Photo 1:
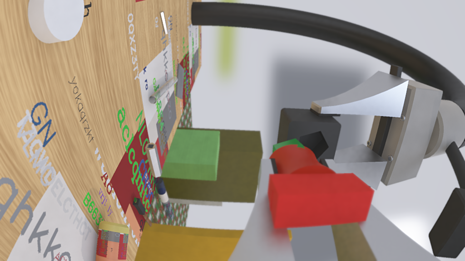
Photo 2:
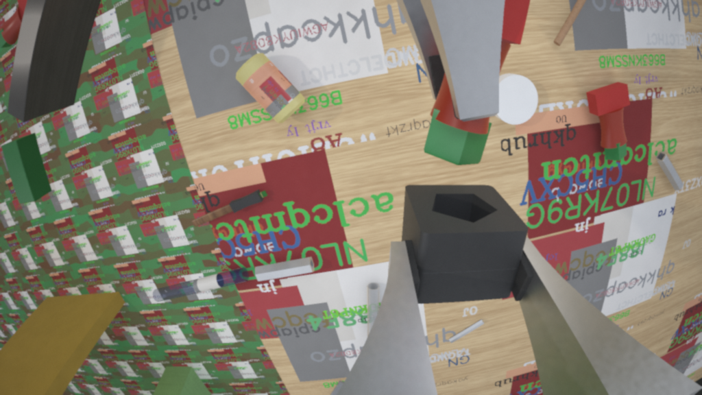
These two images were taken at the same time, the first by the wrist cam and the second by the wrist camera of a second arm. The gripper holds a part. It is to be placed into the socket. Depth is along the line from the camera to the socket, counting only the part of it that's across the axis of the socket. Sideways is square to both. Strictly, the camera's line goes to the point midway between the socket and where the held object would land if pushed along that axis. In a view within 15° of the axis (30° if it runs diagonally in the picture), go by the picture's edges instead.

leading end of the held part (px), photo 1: (287,155)
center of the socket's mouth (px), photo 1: (312,146)
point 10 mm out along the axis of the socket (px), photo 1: (317,154)
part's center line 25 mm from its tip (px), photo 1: (300,173)
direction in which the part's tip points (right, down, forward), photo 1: [-0.02, -0.22, 0.98]
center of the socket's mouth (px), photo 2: (462,205)
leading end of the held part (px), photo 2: (449,155)
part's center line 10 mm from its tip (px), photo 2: (457,127)
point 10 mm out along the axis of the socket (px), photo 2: (466,174)
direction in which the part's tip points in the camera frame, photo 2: [-0.18, 0.89, 0.41]
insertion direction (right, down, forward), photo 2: [0.00, 0.91, 0.42]
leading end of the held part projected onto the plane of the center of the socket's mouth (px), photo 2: (446,183)
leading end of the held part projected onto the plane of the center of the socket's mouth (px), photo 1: (283,147)
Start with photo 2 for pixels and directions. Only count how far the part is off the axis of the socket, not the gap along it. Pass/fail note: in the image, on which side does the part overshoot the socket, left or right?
Left
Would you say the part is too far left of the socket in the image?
Yes
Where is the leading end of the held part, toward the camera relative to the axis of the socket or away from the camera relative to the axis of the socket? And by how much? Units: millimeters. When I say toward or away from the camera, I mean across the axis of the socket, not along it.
16.7 mm away
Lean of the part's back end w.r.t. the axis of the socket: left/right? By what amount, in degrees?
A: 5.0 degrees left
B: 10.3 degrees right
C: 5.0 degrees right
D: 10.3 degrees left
B
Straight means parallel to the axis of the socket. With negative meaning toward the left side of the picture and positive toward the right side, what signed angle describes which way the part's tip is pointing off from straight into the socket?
-10.3°
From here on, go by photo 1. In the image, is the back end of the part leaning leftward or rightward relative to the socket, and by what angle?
Rightward, 6.3°
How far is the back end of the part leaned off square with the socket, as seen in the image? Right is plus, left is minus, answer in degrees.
6.3°
